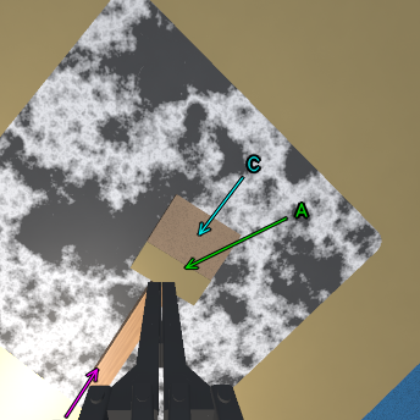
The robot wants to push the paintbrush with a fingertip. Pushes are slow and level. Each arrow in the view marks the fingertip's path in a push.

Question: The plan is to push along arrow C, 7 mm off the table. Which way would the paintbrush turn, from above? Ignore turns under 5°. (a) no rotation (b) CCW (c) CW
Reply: a
